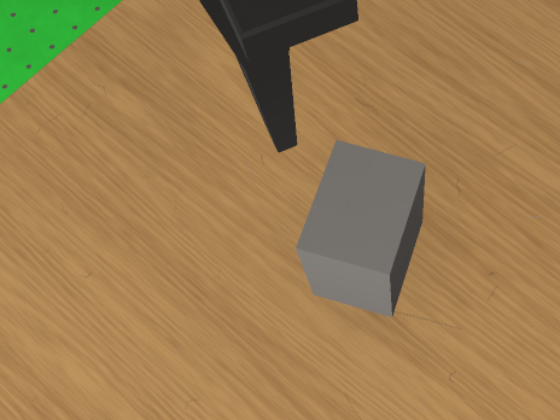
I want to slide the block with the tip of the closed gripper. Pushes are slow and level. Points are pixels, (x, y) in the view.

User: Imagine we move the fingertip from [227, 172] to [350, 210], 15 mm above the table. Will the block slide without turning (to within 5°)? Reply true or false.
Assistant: false
